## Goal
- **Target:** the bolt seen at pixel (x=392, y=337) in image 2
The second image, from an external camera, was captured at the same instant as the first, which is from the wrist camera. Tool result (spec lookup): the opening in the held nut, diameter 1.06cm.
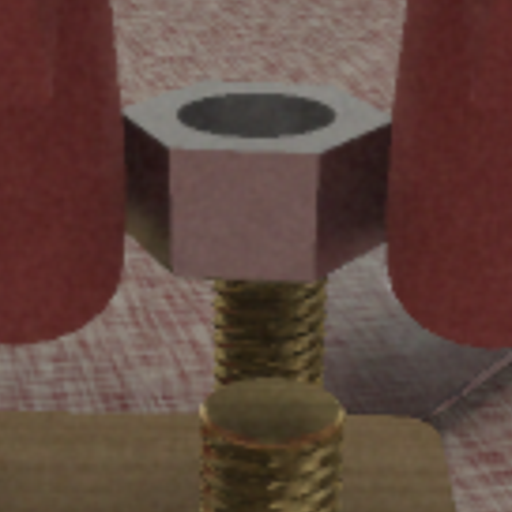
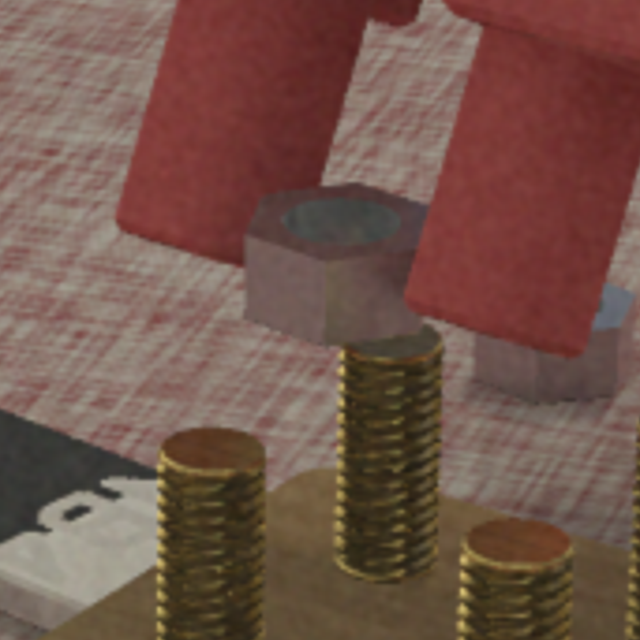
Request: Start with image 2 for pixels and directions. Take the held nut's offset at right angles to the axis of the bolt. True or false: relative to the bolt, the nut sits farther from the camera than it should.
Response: False

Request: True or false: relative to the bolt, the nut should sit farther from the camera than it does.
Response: True

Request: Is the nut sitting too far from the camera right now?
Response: No

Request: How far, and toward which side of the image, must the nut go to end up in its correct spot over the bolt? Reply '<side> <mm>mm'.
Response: right 4.8mm
